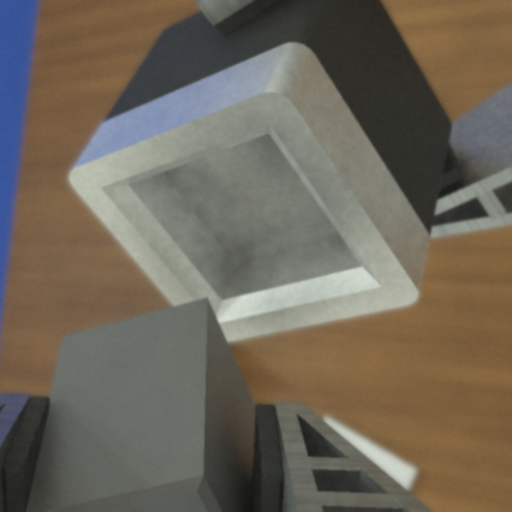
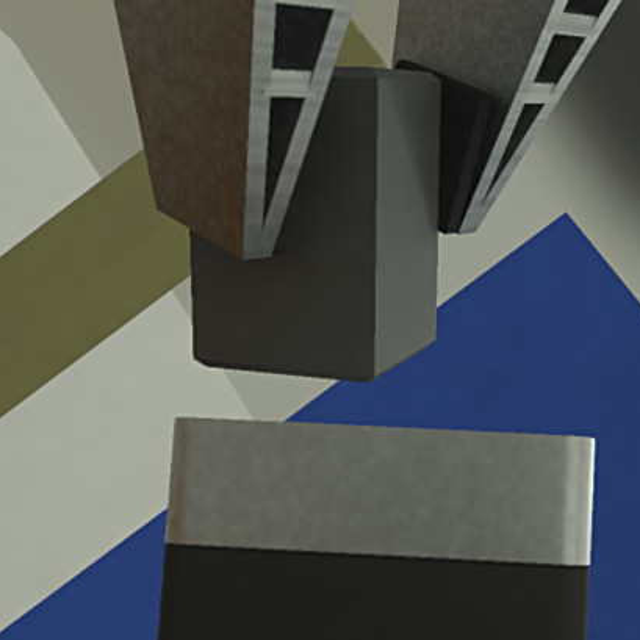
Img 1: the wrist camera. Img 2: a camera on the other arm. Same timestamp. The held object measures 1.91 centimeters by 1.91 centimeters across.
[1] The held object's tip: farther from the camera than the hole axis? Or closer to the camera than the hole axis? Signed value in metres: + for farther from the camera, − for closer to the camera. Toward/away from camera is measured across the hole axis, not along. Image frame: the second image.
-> +0.0168
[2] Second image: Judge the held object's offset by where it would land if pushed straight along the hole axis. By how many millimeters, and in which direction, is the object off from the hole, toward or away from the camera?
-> 16.8 mm away from the camera
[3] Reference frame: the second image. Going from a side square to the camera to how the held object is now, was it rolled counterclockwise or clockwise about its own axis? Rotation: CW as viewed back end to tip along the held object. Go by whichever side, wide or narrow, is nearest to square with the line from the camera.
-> Clockwise
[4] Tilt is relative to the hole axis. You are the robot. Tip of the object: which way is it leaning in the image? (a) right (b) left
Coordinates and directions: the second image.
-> a
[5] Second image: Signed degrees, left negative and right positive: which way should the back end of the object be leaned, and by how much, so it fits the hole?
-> +3°
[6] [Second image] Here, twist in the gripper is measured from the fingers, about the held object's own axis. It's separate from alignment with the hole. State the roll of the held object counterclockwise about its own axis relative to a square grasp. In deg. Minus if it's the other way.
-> +21
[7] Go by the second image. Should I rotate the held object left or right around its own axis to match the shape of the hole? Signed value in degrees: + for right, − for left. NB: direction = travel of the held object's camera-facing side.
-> +14
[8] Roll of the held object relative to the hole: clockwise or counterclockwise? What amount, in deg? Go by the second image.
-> Clockwise, 14°
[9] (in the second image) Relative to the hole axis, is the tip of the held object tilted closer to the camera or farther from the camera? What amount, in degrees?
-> Farther, 20°
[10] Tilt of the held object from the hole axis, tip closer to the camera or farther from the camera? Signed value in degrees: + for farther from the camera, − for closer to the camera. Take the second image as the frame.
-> +20
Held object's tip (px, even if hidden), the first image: (162, 367)
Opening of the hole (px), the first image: (238, 236)
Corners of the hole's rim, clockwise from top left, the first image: (122, 195), (264, 144), (358, 278), (217, 311)
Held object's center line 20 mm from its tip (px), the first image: (152, 492)
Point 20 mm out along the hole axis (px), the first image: (184, 364)
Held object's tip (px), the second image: (320, 357)
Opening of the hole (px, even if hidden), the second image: (398, 440)
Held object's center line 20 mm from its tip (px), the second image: (320, 162)
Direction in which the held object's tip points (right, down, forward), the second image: [-0.03, 0.97, 0.24]
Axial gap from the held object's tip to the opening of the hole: 0.0092 m
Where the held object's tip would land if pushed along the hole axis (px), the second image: (314, 446)
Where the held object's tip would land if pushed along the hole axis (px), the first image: (185, 314)
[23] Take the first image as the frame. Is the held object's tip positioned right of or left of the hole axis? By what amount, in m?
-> Left, 0.0023 m
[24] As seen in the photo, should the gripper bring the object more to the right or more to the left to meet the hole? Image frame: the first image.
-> It should bring it more to the right.
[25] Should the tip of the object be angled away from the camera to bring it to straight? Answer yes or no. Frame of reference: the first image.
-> no
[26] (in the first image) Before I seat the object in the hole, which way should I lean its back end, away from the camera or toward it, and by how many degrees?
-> Away from the camera, by 15 degrees.
